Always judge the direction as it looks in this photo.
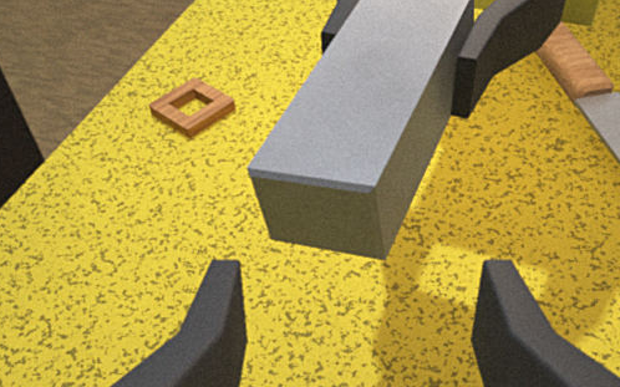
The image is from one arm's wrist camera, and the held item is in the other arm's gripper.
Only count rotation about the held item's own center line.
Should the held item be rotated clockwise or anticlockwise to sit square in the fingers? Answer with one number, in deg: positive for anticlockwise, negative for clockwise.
-7

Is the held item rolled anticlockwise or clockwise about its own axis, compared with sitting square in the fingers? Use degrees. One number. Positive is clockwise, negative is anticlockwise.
-7
